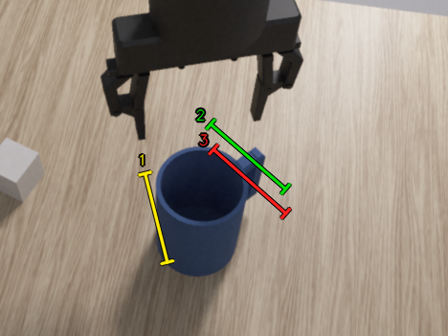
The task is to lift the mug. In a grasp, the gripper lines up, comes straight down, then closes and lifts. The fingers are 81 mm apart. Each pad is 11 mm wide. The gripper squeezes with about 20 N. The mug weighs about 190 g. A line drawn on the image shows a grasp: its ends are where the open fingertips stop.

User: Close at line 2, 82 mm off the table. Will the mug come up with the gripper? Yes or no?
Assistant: No
